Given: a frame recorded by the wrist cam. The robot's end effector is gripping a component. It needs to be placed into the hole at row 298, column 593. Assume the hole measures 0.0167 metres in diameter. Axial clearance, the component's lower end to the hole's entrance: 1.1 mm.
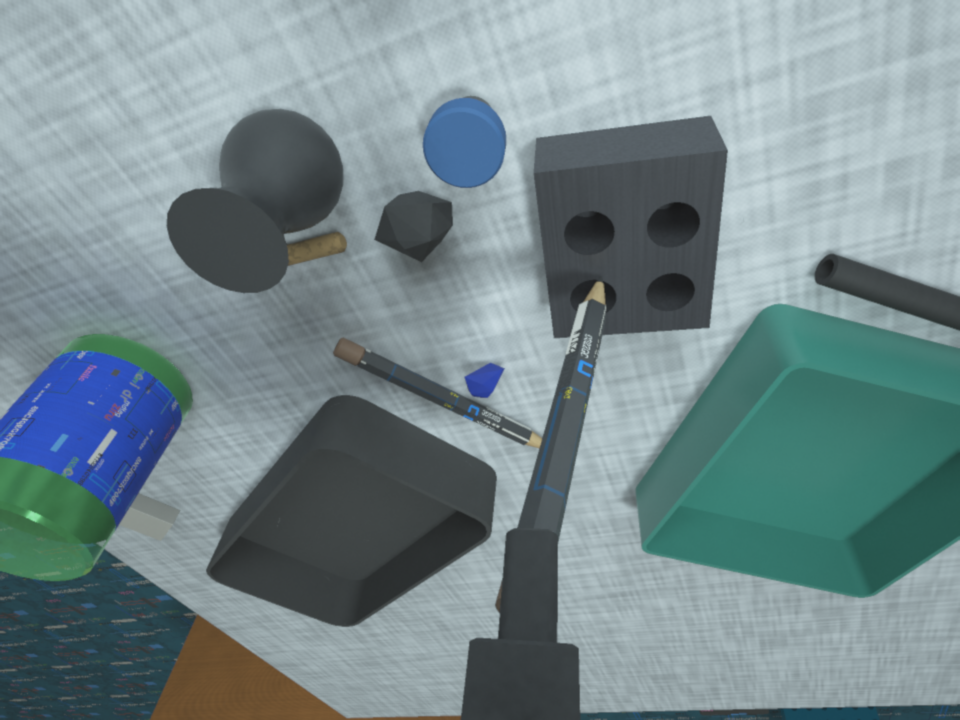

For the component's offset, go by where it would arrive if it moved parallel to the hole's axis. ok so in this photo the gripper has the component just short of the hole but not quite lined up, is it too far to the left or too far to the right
too far to the right

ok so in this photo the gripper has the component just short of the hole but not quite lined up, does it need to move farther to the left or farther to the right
farther to the left

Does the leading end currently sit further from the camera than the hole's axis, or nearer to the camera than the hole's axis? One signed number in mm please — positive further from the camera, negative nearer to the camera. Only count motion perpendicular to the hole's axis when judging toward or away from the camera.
-10

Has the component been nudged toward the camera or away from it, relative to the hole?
Toward it

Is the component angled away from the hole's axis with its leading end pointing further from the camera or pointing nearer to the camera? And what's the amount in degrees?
further, 4.9 degrees

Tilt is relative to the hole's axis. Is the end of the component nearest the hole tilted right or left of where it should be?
right

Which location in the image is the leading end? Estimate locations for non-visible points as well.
(601, 277)

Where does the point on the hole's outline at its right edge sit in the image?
(616, 296)

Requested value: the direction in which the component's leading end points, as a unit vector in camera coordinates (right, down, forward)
[0.27, -0.61, 0.74]

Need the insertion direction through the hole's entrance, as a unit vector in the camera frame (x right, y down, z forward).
[0.09, -0.68, 0.73]

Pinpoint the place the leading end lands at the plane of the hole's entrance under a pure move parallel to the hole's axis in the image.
(601, 275)

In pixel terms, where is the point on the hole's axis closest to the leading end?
(593, 300)

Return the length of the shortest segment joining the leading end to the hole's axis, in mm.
10 mm
